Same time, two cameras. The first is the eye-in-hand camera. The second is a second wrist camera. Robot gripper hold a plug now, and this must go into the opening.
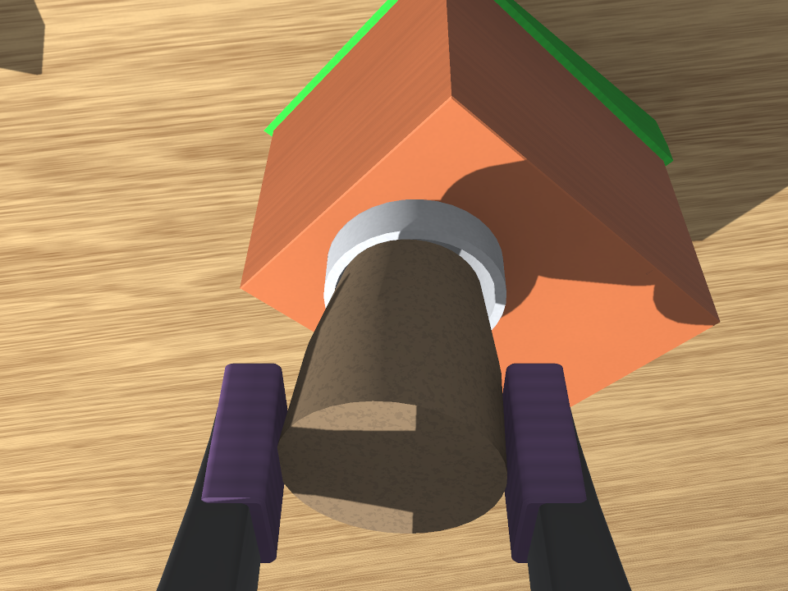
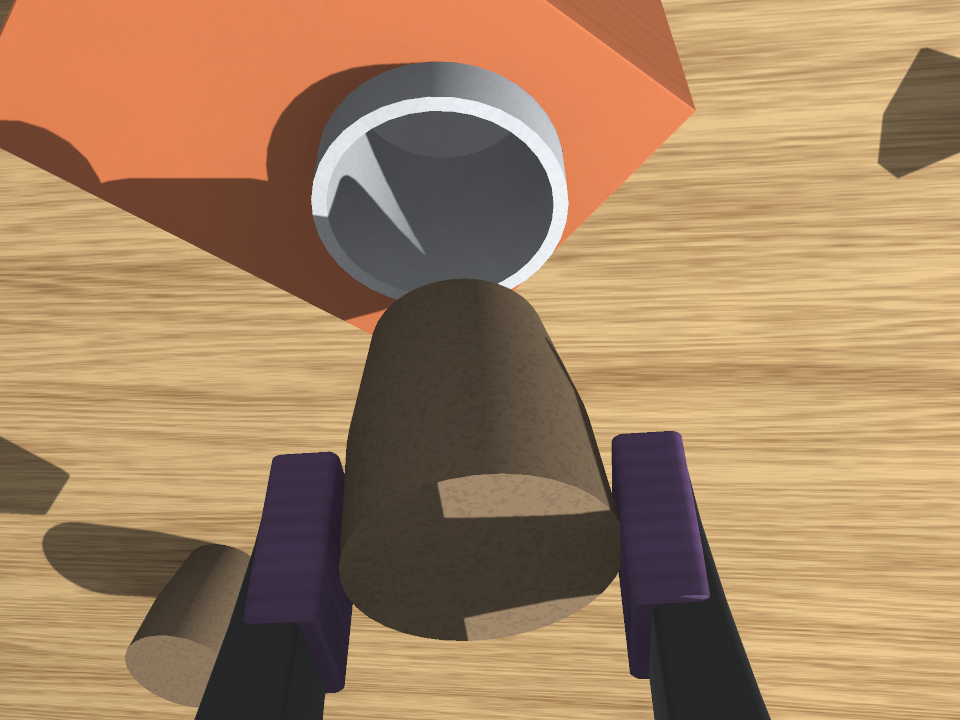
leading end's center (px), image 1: (411, 292)
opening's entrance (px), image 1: (414, 299)
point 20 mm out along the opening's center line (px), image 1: (414, 375)
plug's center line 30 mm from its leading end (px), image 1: (395, 428)
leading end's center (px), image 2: (458, 345)
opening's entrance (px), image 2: (440, 210)
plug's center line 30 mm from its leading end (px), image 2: (477, 509)
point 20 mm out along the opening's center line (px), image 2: (439, 302)
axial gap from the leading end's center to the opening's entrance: 13 mm
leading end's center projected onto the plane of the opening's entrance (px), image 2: (457, 287)
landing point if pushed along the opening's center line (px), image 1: (411, 244)
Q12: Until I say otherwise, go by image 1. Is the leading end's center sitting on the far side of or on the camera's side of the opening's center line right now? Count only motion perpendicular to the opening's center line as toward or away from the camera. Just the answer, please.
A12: camera's side
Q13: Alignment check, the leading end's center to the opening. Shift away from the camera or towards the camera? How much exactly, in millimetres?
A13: away, 15 mm
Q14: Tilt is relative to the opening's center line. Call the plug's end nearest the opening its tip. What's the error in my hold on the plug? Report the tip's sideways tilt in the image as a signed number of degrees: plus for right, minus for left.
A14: 4°
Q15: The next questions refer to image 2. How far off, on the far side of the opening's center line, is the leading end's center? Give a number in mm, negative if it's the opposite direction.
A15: 15
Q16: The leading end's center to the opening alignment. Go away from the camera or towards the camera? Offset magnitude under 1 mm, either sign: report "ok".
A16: towards
